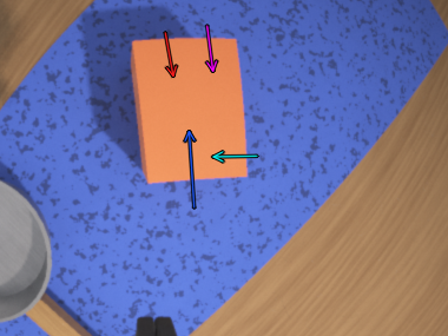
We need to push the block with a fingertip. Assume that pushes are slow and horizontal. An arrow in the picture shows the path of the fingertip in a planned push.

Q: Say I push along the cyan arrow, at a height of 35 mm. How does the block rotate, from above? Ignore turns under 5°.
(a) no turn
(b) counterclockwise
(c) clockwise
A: c
